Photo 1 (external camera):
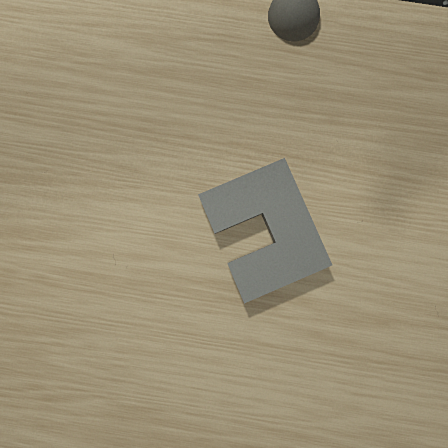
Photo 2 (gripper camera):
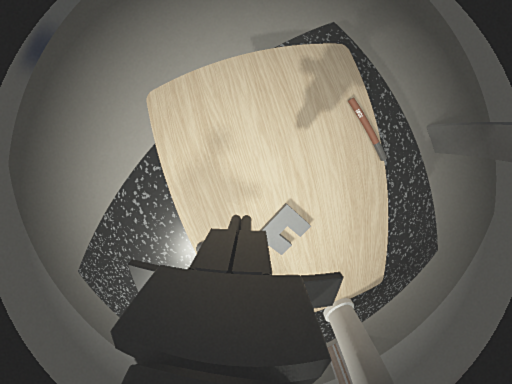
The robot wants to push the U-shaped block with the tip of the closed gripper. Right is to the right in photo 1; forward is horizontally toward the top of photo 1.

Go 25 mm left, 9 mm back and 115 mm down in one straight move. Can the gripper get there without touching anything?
Yes.
